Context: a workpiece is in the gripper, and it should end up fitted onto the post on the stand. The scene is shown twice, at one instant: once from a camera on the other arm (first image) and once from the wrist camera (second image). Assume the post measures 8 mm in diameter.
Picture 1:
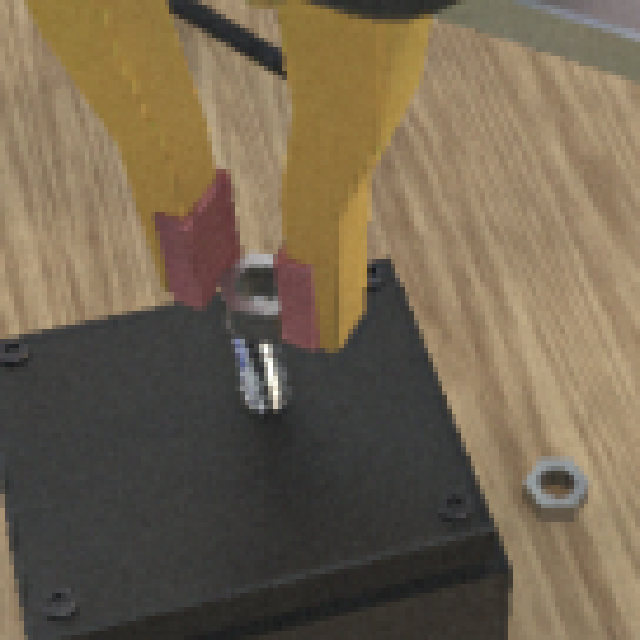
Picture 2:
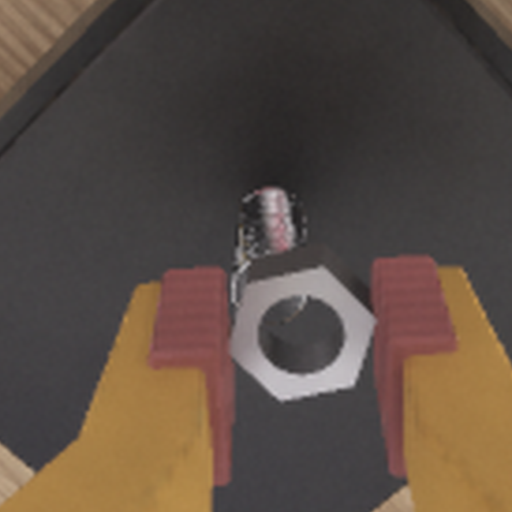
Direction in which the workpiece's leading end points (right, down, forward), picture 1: [0.00, 0.53, 0.85]
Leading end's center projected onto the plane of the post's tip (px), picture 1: (268, 323)
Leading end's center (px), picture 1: (266, 314)
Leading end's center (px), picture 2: (302, 307)
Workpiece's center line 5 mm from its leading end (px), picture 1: (262, 291)
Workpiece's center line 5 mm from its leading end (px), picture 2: (301, 327)
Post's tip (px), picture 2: (269, 291)
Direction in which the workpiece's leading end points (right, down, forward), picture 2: [0.04, -0.38, 0.92]
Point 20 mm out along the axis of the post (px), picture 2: (265, 383)
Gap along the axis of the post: 2 mm
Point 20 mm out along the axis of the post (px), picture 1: (237, 222)
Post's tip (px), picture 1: (253, 313)
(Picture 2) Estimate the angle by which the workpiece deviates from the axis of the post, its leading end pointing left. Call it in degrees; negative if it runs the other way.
-2
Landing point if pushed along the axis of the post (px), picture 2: (302, 298)
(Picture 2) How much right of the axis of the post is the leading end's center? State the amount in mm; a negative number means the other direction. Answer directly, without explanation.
3
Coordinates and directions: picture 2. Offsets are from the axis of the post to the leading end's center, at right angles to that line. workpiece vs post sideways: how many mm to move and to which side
3 mm, left
